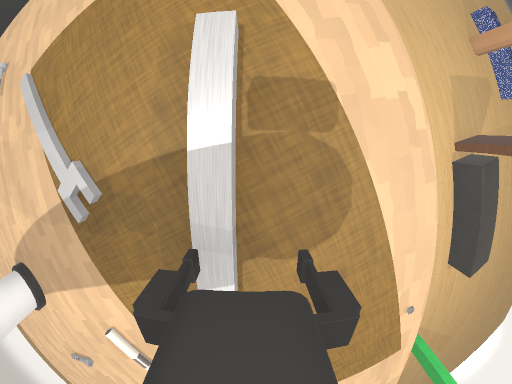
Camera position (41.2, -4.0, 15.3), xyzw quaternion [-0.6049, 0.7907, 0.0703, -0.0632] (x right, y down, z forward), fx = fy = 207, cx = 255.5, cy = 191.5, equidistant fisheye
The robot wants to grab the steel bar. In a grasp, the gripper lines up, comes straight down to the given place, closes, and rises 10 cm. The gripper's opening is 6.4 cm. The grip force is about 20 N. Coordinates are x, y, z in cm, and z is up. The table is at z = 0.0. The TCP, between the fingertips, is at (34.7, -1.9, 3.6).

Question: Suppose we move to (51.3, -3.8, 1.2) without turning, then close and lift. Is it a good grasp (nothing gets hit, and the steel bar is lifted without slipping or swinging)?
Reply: No
